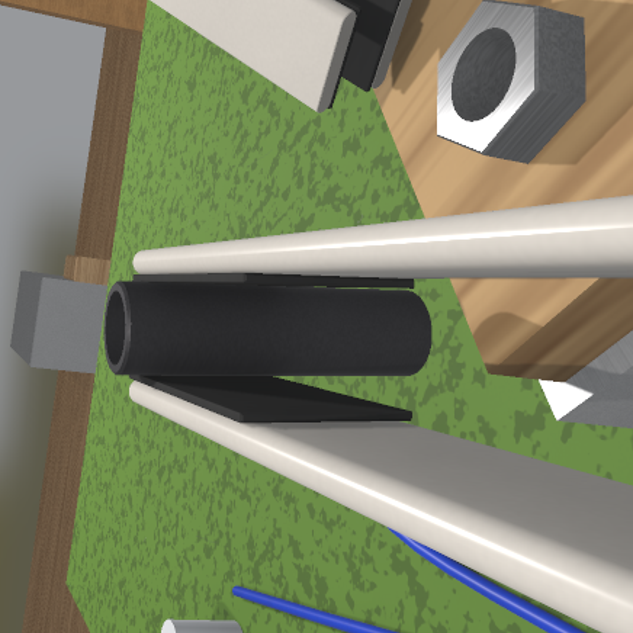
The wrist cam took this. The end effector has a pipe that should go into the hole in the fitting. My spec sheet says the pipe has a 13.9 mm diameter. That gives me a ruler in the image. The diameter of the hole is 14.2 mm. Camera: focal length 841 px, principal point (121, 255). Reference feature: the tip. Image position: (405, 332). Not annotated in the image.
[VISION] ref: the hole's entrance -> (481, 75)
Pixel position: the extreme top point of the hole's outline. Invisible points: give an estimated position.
(492, 27)
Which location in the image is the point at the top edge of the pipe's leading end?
(411, 291)
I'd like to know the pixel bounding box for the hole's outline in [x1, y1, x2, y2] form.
[451, 27, 515, 121]
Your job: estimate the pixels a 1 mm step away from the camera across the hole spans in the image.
4.3
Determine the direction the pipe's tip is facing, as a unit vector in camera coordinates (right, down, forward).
[0.96, 0.04, 0.27]
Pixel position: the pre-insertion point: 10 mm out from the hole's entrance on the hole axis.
(425, 62)
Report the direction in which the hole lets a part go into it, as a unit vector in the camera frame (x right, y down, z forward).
[0.95, 0.13, 0.27]
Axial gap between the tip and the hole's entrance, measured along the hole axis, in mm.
1 mm
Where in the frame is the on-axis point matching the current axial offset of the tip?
(477, 74)
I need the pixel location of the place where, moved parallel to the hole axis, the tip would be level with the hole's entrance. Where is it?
(409, 333)
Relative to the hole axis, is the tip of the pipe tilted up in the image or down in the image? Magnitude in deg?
Up, 5°
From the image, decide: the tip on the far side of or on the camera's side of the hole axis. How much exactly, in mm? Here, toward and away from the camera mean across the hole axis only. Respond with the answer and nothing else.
Far side, 4 mm
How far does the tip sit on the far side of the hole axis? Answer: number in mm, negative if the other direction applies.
+4
